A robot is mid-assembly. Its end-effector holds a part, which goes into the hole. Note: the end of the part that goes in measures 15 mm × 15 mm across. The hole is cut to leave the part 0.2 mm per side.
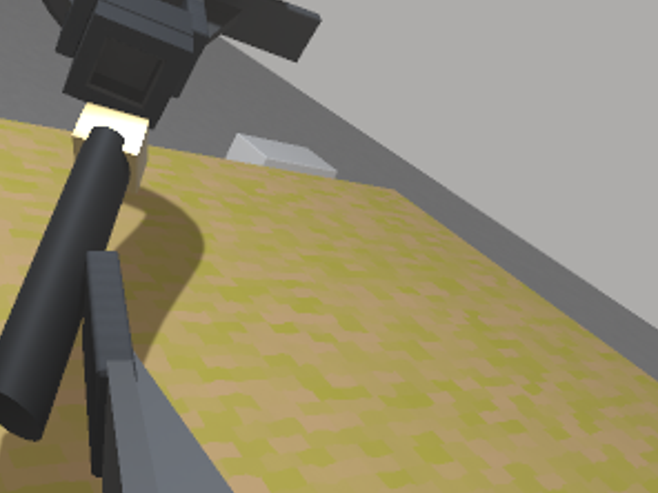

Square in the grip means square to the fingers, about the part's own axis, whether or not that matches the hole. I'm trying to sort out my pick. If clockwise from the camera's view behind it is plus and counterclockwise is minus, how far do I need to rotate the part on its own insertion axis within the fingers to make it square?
6°
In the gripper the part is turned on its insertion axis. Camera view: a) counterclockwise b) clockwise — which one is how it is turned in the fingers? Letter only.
a
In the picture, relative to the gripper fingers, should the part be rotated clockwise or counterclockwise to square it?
It should be rotated clockwise.
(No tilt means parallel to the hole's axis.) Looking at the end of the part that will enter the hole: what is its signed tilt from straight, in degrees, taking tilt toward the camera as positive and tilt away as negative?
18°
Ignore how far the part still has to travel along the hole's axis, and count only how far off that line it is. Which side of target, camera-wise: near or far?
Far.
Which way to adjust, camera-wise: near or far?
Near.
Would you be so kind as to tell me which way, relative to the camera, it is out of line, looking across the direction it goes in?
Away from the camera
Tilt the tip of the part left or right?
Left
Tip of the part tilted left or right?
Right
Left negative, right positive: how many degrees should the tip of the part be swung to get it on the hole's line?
-10°
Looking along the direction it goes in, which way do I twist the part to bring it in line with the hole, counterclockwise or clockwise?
Twist it 18° clockwise.
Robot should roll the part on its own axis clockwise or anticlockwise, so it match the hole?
clockwise
